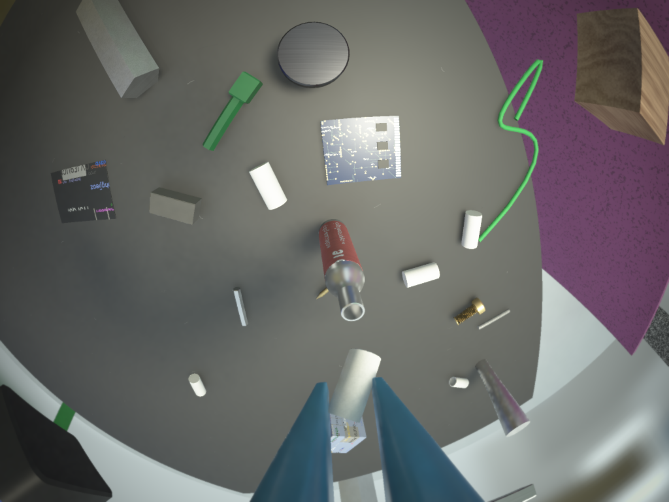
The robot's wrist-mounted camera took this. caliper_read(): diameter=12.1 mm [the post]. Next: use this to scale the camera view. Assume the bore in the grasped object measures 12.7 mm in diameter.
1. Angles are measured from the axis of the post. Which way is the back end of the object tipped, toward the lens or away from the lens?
Away from the lens
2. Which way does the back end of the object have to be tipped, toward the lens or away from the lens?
Toward the lens
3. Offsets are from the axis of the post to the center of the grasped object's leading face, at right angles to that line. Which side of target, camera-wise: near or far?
Far.
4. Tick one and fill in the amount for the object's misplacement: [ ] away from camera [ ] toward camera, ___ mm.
Away from camera, 10.2 mm
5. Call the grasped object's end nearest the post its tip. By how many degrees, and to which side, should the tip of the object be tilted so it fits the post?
31° to the left
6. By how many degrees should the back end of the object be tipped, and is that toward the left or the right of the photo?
31°, toward the right.
